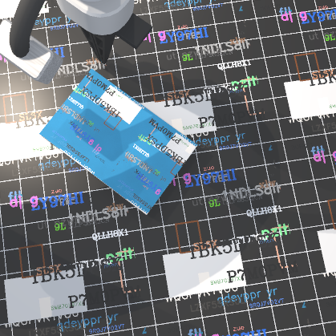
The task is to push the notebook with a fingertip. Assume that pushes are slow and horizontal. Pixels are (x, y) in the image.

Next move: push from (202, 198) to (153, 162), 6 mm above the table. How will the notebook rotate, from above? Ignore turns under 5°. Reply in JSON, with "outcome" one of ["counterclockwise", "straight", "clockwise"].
{"outcome": "straight"}
